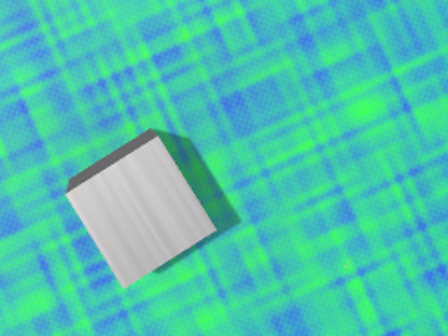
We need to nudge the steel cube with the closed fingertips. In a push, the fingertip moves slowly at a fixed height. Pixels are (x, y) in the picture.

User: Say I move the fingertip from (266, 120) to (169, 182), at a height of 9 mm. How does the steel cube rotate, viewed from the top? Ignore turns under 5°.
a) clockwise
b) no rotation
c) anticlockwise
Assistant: b
